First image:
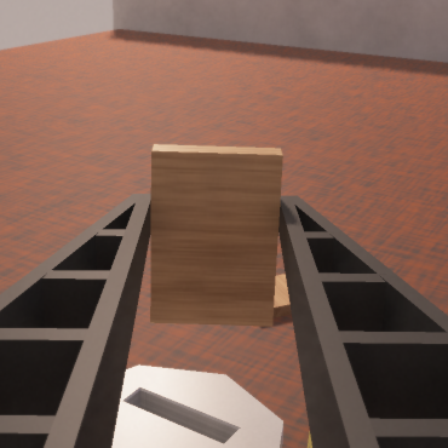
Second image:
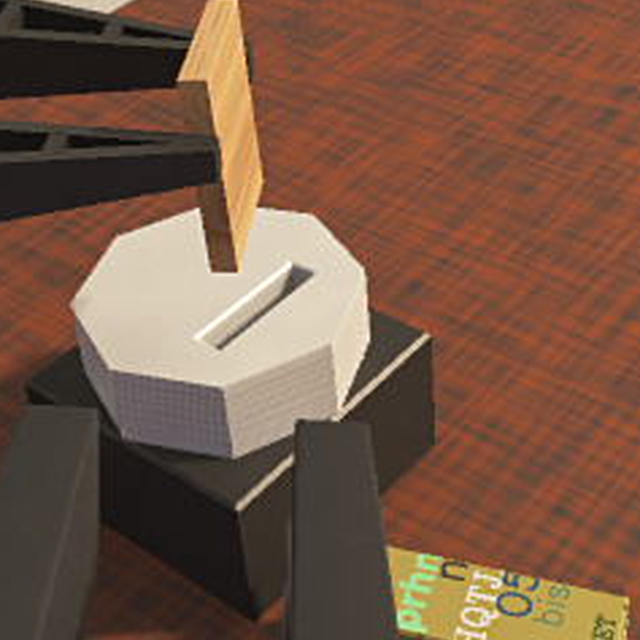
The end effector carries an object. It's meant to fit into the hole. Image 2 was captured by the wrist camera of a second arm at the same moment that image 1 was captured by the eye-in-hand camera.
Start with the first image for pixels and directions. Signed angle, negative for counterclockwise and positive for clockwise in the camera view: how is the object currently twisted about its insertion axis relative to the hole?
-32°
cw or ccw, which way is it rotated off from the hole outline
ccw
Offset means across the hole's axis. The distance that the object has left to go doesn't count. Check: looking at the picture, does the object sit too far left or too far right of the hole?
Too far right
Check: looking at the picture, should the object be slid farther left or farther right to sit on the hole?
Farther left
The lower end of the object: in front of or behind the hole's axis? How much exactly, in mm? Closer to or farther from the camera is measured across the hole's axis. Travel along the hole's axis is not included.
0.0 mm
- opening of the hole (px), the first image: x=179, y=413
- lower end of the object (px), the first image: x=211, y=319
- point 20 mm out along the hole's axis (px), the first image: x=179, y=343
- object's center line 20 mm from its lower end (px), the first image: x=214, y=243
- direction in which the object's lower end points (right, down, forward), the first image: [-0.03, 0.95, 0.31]
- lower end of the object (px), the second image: x=238, y=225
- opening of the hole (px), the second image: x=257, y=304
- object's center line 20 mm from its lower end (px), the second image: x=224, y=142
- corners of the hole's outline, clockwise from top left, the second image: x=197, y=337, x=291, y=263, x=314, y=273, x=219, y=349
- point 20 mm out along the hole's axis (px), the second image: x=247, y=228
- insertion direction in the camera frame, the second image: [0.07, 0.82, 0.58]
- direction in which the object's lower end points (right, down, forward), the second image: [0.08, 0.80, 0.59]
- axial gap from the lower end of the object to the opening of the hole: 26.5 mm
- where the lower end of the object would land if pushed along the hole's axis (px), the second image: x=251, y=328
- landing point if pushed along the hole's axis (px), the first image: x=210, y=413
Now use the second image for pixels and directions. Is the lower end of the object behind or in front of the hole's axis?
in front
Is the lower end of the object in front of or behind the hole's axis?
in front
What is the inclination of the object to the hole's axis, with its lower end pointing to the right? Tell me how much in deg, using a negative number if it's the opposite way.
1
